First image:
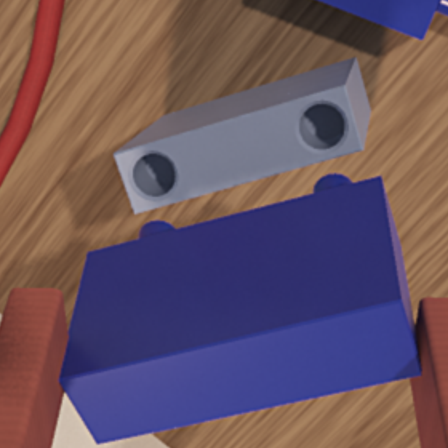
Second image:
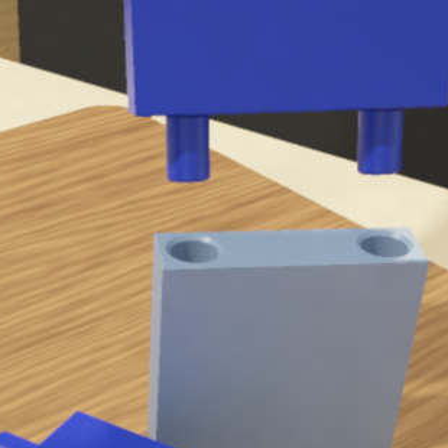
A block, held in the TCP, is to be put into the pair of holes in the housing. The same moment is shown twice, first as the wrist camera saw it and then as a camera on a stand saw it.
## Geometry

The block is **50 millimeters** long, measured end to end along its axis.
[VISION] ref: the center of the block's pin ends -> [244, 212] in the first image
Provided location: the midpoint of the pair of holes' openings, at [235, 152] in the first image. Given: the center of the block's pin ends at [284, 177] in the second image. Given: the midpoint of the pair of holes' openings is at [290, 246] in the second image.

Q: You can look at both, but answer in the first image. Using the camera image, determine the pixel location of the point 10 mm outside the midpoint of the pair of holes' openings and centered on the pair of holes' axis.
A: [227, 162]

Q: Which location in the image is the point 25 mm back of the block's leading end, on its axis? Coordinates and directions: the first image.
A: [241, 286]

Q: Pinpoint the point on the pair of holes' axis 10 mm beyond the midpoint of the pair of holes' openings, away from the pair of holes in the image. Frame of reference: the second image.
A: [296, 198]

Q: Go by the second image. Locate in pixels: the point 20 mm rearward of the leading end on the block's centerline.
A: [285, 69]

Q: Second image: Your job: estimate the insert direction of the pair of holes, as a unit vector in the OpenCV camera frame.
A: [-0.04, 0.75, 0.66]

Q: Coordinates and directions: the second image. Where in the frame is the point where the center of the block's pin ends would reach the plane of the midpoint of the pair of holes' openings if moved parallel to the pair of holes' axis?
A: [279, 219]

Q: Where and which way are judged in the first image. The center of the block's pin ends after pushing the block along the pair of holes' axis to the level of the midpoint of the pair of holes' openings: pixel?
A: [250, 201]

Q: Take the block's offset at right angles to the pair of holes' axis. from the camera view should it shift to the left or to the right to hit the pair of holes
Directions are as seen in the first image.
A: to the left

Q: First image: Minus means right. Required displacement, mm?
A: 3 mm

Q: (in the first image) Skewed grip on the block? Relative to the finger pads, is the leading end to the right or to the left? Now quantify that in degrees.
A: 0°

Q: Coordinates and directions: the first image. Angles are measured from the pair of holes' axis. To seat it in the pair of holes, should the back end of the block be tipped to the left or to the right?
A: left

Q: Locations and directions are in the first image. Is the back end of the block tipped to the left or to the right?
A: right

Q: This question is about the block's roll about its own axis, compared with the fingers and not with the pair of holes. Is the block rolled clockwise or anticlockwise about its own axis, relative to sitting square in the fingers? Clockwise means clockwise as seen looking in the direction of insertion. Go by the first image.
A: anticlockwise

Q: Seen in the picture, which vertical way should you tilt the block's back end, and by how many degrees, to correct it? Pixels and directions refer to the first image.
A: Up, 19°

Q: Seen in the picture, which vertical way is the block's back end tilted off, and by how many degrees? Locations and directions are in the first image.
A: Down, 19°

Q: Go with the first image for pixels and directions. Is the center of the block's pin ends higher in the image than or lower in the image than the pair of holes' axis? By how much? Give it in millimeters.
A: lower, 11 mm

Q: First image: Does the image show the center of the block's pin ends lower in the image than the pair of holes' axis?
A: yes

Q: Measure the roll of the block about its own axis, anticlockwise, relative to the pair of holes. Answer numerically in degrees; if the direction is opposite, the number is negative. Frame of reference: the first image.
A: -1

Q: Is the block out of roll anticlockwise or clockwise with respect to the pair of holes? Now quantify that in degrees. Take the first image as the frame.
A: clockwise, 1°

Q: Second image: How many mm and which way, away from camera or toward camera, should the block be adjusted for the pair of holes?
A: 11 mm toward the camera.
